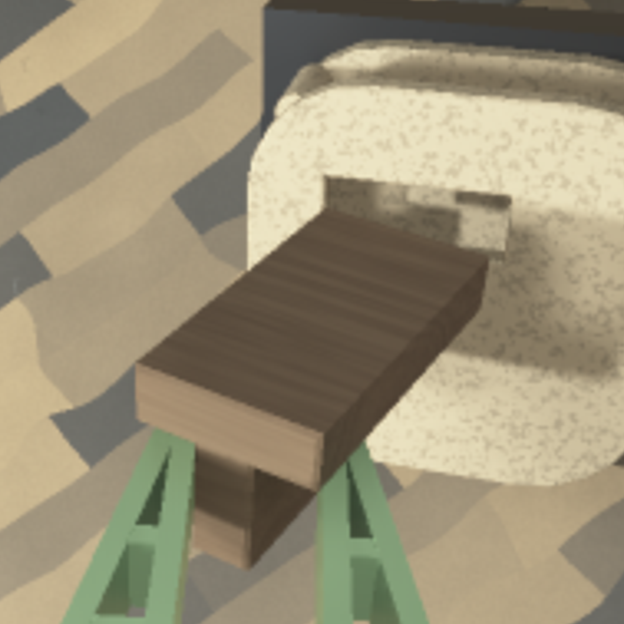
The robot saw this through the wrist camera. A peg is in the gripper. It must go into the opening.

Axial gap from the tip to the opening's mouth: 9 mm

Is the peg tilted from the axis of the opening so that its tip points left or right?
Right

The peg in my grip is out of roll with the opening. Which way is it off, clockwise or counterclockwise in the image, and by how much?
Clockwise, by 3°.
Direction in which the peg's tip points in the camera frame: [0.54, -0.53, 0.66]
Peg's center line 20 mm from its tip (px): [320, 384]
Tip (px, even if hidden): [396, 307]
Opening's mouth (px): [409, 270]
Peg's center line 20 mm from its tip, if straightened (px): [363, 396]

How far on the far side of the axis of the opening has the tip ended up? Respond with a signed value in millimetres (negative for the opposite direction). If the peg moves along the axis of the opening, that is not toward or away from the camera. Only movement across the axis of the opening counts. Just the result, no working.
0
